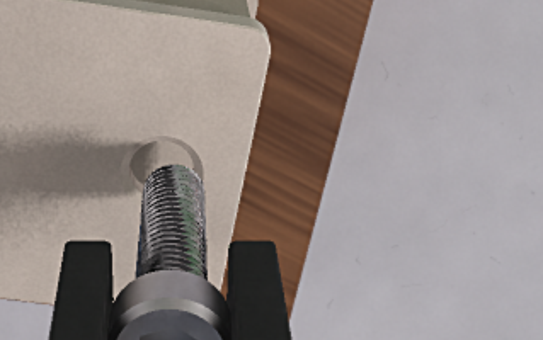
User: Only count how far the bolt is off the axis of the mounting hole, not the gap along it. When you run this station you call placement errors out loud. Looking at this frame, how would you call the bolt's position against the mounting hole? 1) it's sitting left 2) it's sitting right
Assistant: 2

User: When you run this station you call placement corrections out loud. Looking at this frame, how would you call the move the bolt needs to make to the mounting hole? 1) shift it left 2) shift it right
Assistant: 1

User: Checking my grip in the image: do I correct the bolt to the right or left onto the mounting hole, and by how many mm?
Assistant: Left, 2.4 mm

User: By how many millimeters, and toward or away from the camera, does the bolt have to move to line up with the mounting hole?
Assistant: 1.8 mm away from the camera.

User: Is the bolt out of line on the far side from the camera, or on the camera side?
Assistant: On the camera side, 1.8 mm.
